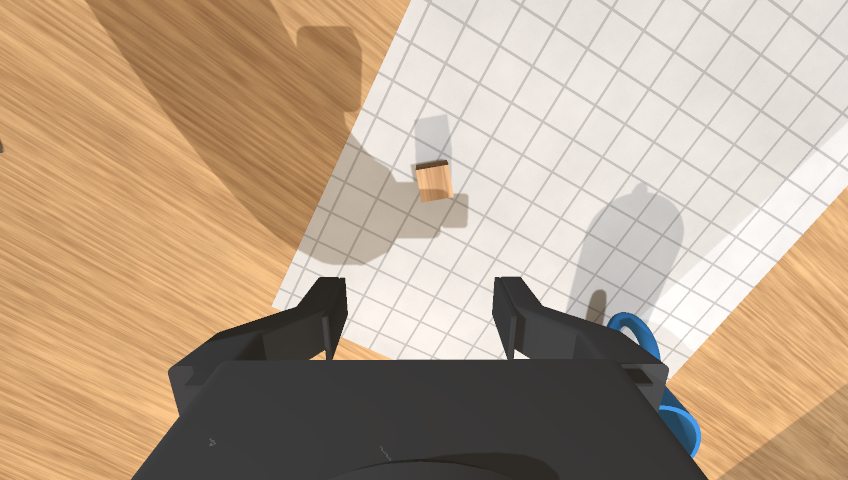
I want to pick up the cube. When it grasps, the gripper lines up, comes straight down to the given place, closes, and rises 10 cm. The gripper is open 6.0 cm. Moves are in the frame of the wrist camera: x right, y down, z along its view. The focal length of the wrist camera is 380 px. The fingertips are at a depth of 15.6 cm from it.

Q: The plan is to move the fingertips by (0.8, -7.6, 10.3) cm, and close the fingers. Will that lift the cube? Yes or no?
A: Yes
